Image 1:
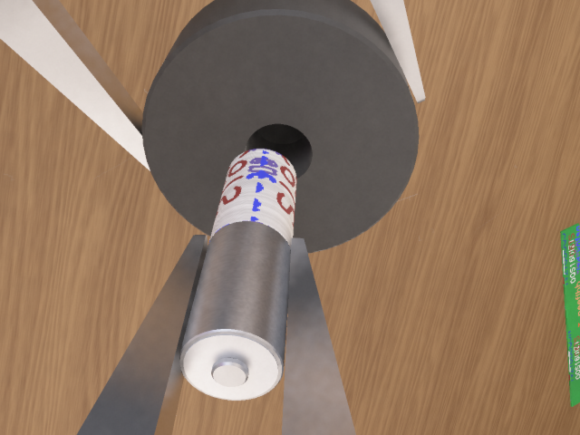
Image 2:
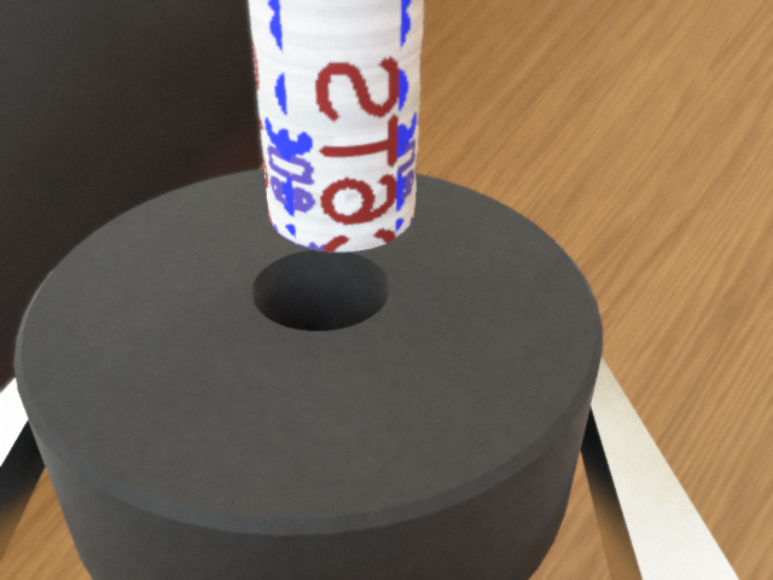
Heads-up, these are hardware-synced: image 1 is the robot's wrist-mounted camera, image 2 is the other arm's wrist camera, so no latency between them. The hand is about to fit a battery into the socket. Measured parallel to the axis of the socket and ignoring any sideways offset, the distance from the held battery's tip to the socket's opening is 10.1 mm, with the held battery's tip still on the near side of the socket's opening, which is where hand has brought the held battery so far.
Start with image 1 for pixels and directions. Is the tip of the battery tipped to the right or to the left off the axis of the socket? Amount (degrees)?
right, 1°
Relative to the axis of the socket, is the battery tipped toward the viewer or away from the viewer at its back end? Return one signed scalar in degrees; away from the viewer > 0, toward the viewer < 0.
-1
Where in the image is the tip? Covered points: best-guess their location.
(262, 178)
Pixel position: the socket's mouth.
(278, 154)
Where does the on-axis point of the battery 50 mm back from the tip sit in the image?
(230, 368)
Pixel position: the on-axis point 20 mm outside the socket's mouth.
(273, 206)
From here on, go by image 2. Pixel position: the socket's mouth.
(321, 287)
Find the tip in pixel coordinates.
(342, 213)
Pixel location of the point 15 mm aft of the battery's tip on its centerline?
(338, 66)
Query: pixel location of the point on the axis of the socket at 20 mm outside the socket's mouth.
(312, 112)
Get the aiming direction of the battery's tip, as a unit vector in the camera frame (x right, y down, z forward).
[-0.01, 0.79, 0.61]
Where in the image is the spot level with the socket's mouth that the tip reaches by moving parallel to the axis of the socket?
(344, 295)
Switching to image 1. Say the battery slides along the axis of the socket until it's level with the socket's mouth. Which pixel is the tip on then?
(265, 154)
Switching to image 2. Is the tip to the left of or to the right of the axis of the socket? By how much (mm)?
right, 2.4 mm
